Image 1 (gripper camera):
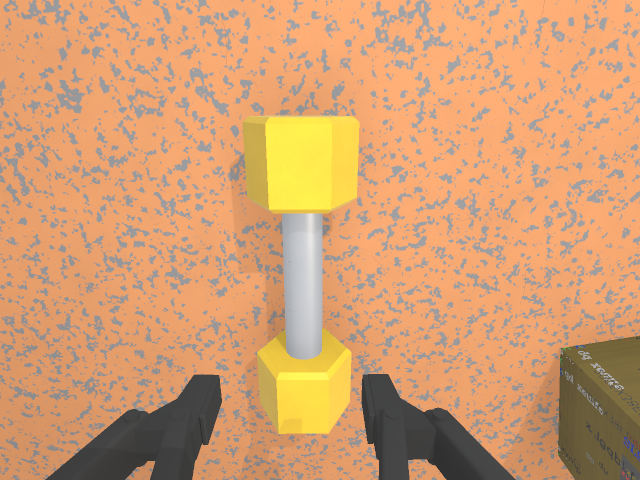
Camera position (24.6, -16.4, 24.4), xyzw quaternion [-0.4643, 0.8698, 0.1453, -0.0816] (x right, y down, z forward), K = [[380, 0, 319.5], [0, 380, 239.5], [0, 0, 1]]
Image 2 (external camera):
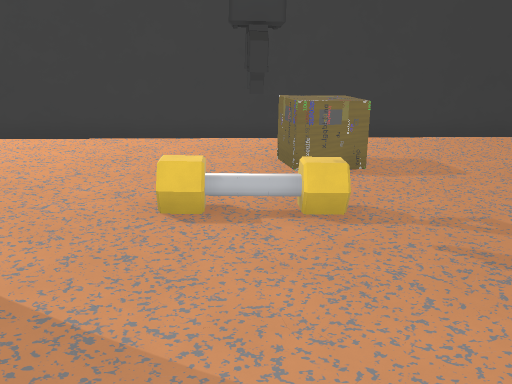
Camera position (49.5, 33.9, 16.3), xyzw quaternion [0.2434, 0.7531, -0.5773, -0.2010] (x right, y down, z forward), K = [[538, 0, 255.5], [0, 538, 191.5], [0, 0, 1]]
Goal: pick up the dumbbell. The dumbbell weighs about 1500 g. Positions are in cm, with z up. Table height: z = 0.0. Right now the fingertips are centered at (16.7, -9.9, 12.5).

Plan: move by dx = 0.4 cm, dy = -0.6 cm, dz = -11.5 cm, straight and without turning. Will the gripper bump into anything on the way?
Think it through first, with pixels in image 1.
Path of the gripper's tip: (291, 387) to (307, 258)
Height above the table: 12.5 cm to 1.0 cm
Nothing is in the way.
Answer: No

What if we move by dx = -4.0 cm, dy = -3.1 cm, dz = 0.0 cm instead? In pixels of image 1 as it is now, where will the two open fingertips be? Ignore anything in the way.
(344, 420) and (479, 419)

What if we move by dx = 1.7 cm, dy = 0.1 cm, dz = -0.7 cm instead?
(195, 348) and (333, 347)
